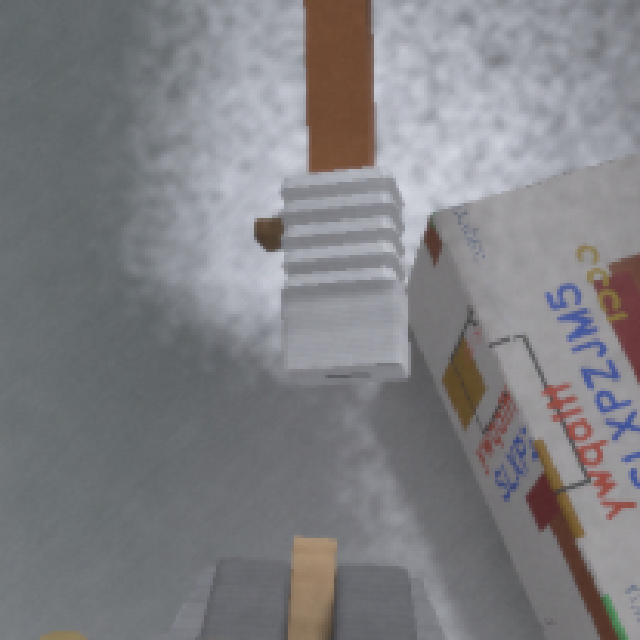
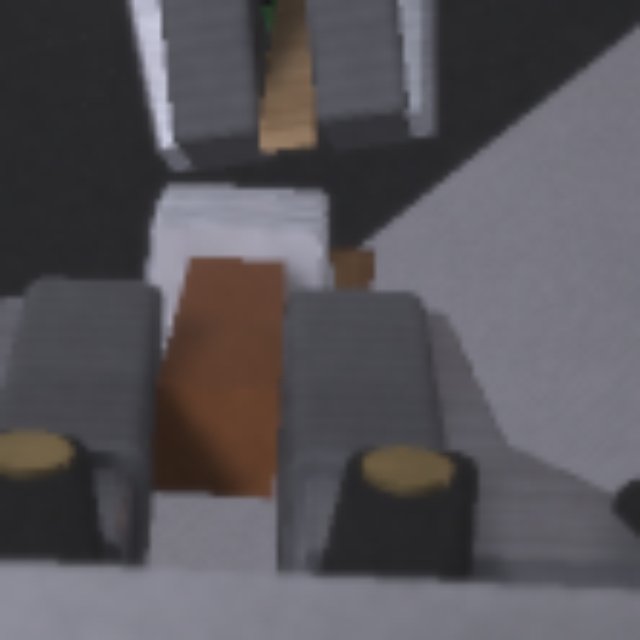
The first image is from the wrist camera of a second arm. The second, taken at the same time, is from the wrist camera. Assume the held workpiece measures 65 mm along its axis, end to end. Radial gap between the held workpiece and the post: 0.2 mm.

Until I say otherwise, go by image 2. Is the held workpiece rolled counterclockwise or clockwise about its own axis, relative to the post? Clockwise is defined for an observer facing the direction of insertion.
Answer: Clockwise
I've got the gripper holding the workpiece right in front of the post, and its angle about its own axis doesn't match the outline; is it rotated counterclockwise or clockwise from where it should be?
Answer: It's rotated 12.1° clockwise from where it should be.
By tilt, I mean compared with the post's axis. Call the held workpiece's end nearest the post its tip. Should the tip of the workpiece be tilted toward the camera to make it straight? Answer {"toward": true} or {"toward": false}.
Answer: {"toward": true}
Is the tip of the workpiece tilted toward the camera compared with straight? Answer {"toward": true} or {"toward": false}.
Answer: {"toward": false}
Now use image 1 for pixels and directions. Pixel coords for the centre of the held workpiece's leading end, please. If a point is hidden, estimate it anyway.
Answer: (347, 376)
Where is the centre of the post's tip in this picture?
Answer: (315, 541)
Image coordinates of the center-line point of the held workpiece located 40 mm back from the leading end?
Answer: (339, 40)
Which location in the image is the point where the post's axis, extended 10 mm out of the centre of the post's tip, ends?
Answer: (319, 462)
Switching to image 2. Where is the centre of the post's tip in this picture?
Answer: (287, 139)
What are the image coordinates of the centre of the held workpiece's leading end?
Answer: (242, 248)
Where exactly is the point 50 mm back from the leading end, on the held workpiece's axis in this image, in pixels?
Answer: (223, 382)
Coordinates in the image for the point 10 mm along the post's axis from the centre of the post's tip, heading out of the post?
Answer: (281, 188)
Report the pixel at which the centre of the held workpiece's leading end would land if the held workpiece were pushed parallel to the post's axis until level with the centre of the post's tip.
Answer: (256, 140)
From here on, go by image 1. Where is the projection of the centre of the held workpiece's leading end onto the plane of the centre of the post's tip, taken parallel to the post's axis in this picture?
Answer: (338, 541)
